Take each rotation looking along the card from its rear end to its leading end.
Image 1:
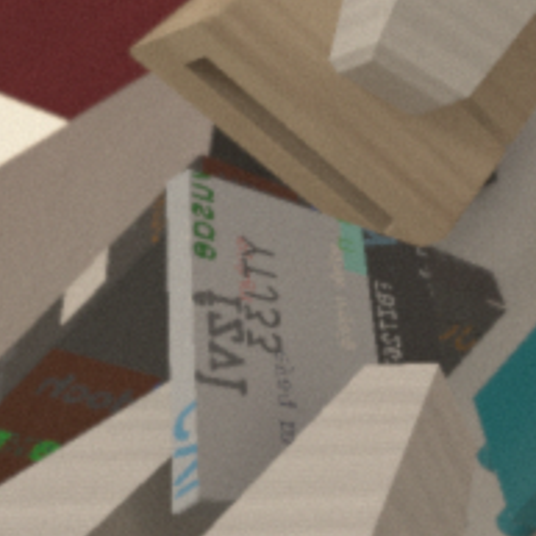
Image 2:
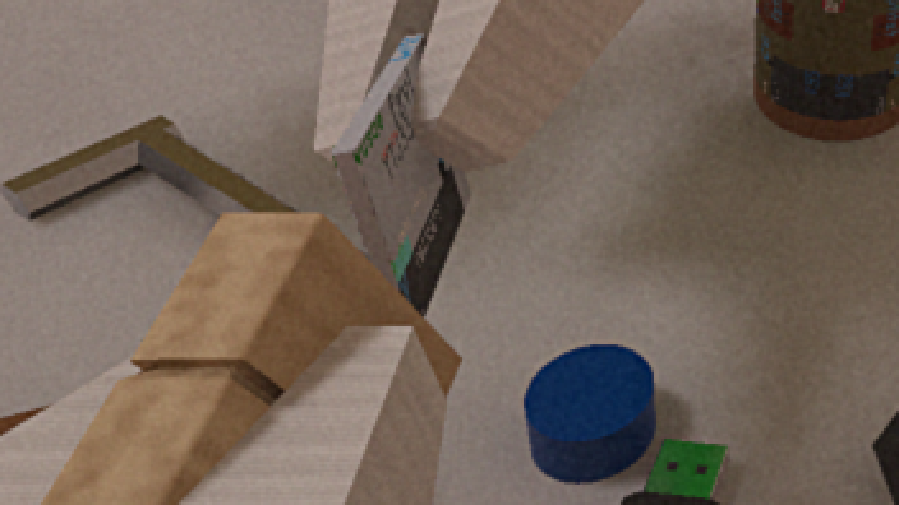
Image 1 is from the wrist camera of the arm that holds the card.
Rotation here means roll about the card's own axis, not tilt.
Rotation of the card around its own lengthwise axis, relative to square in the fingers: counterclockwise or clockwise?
Counterclockwise
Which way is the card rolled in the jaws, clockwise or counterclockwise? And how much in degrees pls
Counterclockwise, 21°
